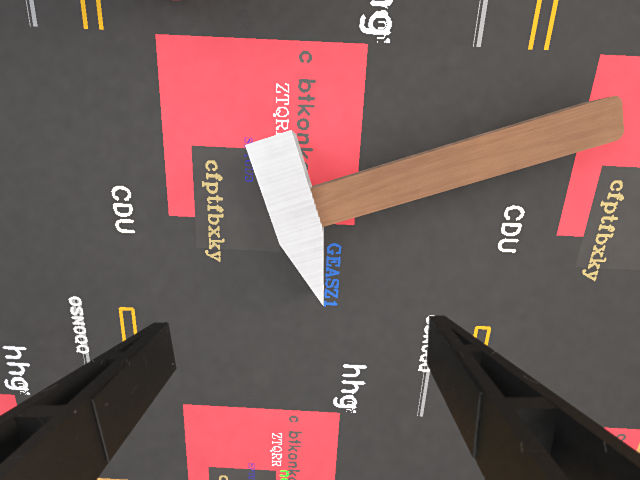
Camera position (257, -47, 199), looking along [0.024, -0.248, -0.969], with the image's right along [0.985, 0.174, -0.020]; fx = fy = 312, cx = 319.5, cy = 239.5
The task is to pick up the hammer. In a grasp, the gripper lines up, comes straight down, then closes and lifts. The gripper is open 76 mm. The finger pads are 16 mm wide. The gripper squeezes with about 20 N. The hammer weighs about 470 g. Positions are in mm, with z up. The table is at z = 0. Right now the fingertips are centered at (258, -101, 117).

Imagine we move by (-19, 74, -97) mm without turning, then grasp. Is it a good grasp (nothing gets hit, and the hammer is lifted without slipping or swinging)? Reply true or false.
false

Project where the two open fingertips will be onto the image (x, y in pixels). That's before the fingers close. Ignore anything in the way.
(230, 118) and (371, 112)

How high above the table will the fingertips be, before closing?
20 mm
